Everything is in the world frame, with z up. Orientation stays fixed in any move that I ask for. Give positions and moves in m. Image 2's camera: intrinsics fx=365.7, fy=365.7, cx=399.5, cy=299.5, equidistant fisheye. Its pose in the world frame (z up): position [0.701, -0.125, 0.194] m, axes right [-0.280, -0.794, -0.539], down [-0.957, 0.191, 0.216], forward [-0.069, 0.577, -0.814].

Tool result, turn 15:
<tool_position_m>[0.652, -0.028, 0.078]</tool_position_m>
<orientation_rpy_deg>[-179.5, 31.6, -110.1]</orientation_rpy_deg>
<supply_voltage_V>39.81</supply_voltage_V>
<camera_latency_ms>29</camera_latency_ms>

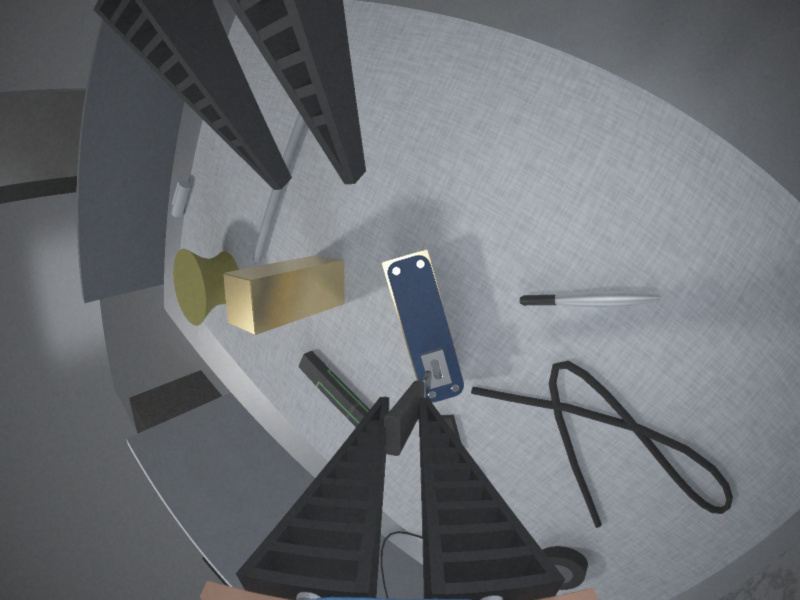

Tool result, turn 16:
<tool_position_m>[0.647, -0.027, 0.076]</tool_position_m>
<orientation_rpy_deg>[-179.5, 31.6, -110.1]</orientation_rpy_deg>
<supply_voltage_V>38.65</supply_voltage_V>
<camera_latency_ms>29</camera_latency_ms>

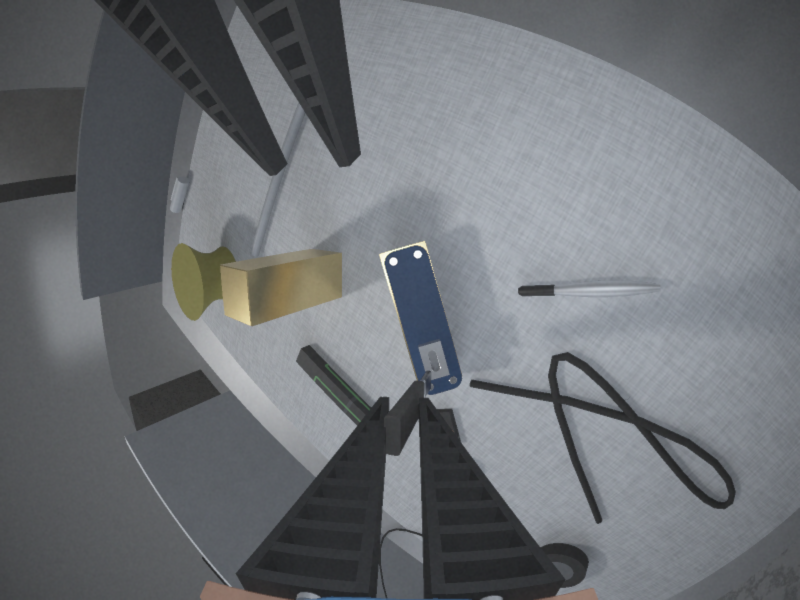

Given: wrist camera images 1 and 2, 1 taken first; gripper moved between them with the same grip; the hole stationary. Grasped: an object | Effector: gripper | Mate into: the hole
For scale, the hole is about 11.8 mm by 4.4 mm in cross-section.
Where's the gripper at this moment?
[0.647, -0.027, 0.076]

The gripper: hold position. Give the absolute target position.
[0.647, -0.027, 0.076]
